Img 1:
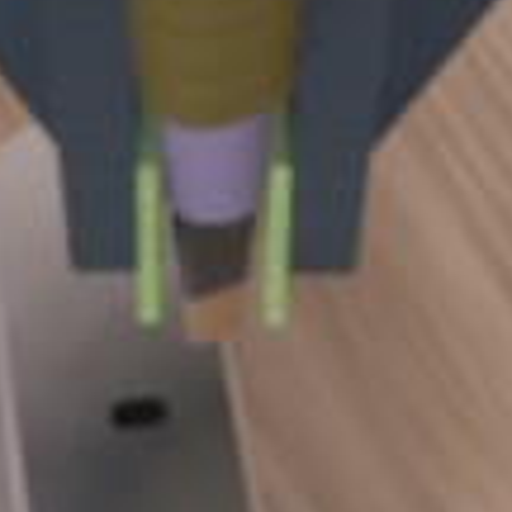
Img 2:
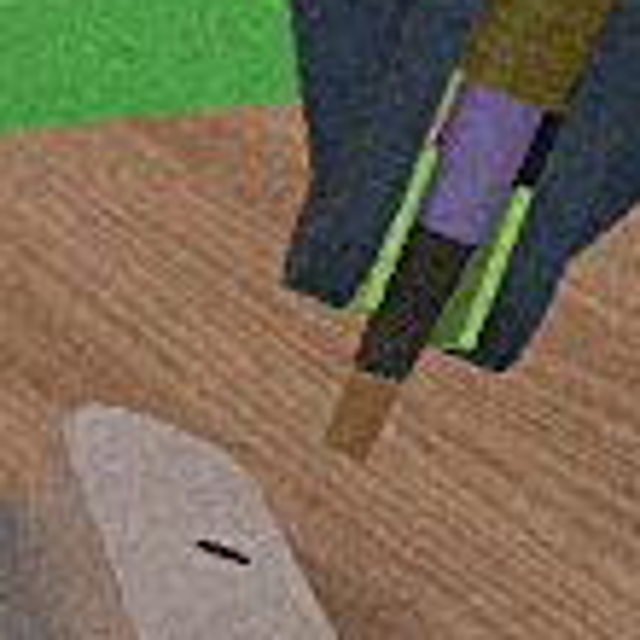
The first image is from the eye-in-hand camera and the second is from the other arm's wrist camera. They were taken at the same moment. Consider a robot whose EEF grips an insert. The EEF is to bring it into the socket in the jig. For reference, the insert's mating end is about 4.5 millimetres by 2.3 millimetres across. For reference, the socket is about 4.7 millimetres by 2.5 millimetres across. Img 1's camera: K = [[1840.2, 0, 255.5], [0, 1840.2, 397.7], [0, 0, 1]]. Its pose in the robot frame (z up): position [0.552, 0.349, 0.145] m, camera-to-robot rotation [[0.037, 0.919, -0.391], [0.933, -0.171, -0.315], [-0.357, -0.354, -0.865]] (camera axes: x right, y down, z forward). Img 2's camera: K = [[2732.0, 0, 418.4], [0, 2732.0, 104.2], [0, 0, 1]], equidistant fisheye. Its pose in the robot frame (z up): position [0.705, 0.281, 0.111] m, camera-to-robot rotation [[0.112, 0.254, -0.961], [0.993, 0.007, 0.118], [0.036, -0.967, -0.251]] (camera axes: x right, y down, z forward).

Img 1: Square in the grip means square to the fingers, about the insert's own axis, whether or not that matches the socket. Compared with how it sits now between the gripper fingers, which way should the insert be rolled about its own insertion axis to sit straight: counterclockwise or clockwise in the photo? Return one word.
clockwise

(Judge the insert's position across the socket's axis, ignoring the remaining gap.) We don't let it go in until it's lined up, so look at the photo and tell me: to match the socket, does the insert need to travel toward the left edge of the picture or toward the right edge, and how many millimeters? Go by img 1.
Toward the left edge, 6.4 mm

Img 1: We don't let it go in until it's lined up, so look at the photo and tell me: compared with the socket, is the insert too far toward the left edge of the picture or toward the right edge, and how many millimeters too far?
Toward the right edge, 6.4 mm

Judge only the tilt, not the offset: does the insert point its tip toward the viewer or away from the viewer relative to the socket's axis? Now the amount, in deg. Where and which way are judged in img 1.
0 deg

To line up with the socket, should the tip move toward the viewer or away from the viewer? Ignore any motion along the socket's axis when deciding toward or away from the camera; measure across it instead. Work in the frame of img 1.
Toward

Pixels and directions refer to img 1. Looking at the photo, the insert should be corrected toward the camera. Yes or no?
Yes

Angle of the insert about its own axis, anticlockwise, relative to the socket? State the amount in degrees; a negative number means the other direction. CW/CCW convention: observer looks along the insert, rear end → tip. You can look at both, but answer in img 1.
14
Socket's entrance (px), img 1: [138, 413]
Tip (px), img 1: [214, 327]
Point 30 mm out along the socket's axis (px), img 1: [121, 221]
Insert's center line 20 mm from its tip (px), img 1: [214, 187]
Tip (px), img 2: [343, 450]
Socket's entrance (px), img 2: [222, 551]
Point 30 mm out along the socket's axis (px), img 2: [363, 233]
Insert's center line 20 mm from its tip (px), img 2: [439, 238]
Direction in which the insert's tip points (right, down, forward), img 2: [-0.40, 0.91, 0.14]
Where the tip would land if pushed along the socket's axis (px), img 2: [289, 570]
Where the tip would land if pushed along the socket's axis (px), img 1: [214, 394]

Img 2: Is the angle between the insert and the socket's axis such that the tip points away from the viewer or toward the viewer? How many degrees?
0 deg
